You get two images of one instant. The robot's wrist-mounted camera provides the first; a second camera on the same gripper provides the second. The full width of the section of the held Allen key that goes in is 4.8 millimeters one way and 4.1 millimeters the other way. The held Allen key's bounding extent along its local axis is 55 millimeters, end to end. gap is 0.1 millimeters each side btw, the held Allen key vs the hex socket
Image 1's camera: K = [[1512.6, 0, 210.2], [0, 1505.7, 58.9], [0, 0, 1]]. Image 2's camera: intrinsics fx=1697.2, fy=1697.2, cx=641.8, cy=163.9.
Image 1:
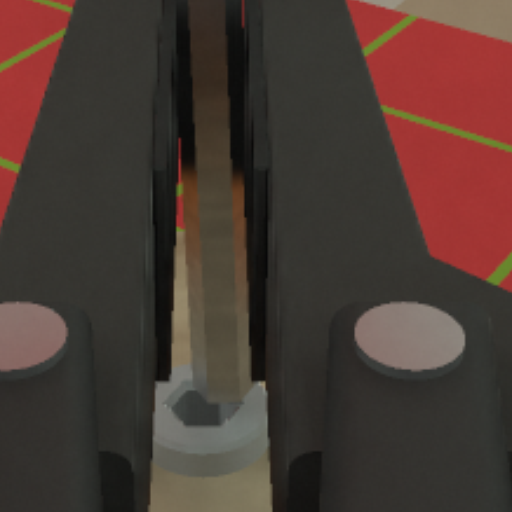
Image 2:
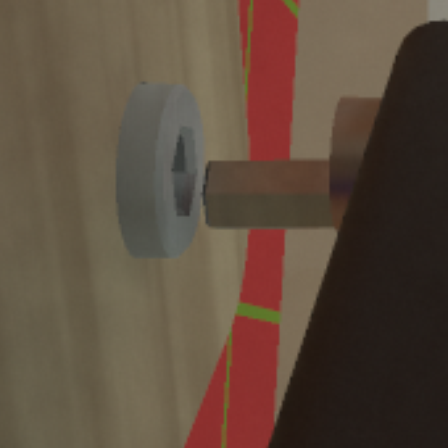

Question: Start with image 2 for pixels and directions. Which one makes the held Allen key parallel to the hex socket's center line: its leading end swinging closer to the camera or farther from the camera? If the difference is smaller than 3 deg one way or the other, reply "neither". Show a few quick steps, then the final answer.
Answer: If it were straight, the held Allen key would be seen about 77° from end-on
It's seen about 76° from end-on
Its tail end leans 77 - 76 = 1° closer to the camera, so its leading end points farther from the camera
Final answer: neither
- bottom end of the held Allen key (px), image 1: (224, 388)
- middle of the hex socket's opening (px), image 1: (203, 402)
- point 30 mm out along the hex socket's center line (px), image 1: (202, 57)
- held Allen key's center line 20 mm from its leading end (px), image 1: (214, 165)
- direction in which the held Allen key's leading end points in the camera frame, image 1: [0.04, 0.89, 0.45]
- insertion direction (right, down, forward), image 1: [0.00, 0.89, 0.46]
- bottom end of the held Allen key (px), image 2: (210, 194)
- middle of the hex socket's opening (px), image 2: (185, 171)
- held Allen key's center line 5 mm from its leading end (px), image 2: (292, 194)
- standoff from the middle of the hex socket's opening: 1.4 mm
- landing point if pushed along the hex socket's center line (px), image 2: (187, 194)
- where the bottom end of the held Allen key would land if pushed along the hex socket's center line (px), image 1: (223, 402)
